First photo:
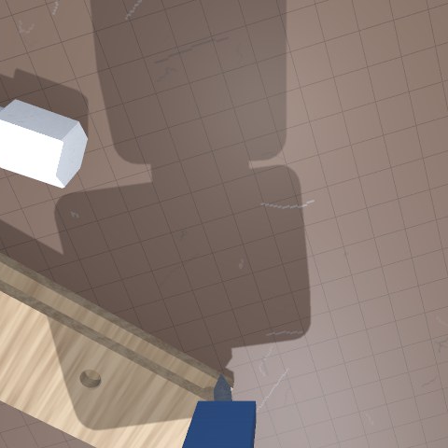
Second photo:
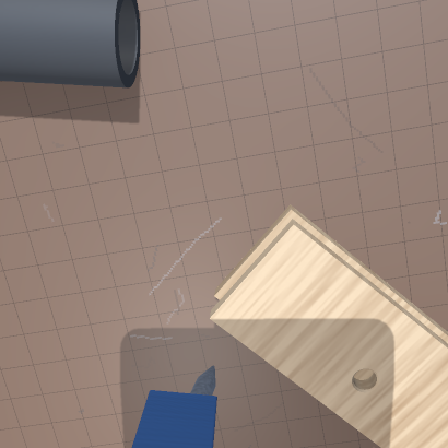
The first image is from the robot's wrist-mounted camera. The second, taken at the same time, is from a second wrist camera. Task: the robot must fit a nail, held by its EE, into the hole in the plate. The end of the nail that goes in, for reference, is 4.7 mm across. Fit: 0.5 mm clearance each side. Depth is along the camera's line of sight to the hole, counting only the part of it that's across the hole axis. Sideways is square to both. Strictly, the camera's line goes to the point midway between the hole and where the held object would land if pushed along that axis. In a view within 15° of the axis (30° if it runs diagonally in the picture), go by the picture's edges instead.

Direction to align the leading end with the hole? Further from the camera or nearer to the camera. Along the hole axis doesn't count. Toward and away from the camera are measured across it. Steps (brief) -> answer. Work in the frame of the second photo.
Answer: The second photo: leading end at (213, 366), hole at (365, 380)
The first photo: leading end at (221, 375), hole at (89, 379)
Let g be the gap along the axis, d the offset away from the second photo's camera, and s the offset to the right in the second photo
s ≈ -37.1 mm
In the second photo it looks -11.7 mm out along the axis: 0.58 g + 0.79 d + 0.18 s = -11.7
In the first photo it looks -17.2 mm out along the axis: 0.62 g - 0.54 d + 0.56 s = -17.2
Solving: g = 0.1 mm, d = -6.5 mm
=> Further
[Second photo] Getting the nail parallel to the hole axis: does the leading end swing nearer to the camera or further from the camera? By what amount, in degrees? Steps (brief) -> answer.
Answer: Leading end at (213, 366)
10 mm back along its center line: (202, 390)
If it were straight, that would be at (209, 392)
The difference has a component of 1.4 px nearer to the camera
At about 3.85 px/mm, that's 1.4 / 3.85 = 0.4 mm
Its rear end leans asin(0.4 / 10) = 2° that way, so its leading end points further from the camera
=> 2° nearer
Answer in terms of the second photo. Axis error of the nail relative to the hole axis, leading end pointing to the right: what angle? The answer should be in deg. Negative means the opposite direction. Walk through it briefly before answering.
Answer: Leading end at (213, 366)
10 mm back along its center line: (202, 390)
If it were straight, that would be at (209, 392)
The difference has a component of 6.3 px to the left
At about 4.35 px/mm, that's 6.3 / 4.35 = 1.4 mm
Its rear end leans asin(1.4 / 10) = 8° that way, so its leading end points to the right
=> 8
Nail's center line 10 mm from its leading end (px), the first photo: (222, 396)
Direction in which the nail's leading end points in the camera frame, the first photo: [-0.18, -0.25, 0.95]
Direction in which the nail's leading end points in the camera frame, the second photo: [0.18, -0.22, 0.96]
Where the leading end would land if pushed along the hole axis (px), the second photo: (213, 366)
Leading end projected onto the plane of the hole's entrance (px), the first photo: (221, 374)
